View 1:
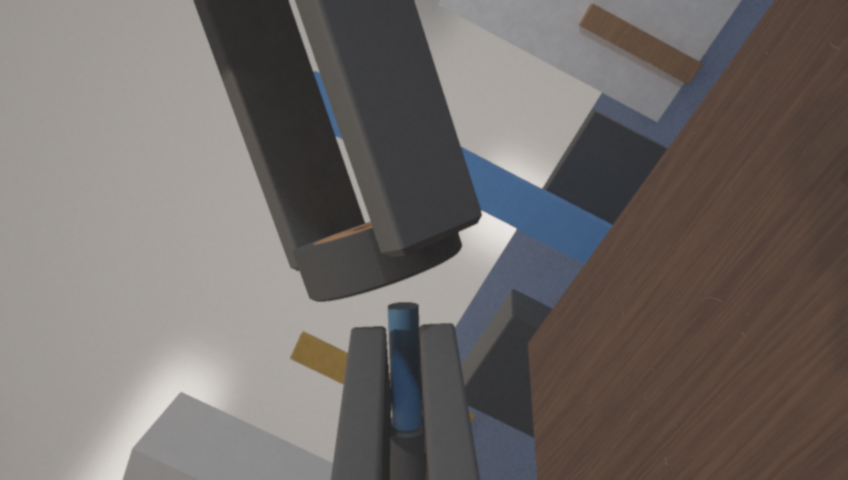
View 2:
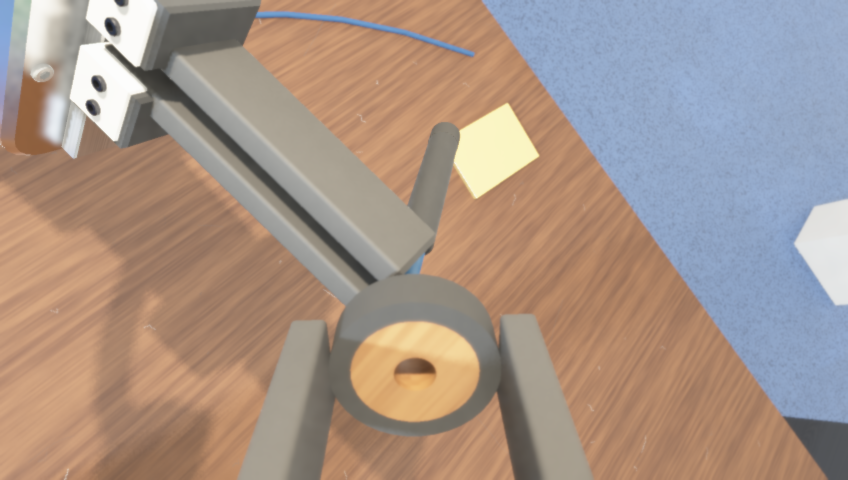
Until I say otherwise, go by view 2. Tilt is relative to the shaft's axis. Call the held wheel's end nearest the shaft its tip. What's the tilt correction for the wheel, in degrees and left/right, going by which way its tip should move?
8° right

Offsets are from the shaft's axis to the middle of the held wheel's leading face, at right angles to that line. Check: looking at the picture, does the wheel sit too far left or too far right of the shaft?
Too far right

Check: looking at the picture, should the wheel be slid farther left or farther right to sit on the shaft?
Farther left

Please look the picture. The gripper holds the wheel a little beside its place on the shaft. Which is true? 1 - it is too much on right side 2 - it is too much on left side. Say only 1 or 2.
1

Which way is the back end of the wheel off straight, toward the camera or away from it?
Toward the camera, by 15°.

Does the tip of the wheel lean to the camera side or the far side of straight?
It leans to the far side, by 15°.

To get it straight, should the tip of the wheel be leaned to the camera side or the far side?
Lean it 15° to the camera side.
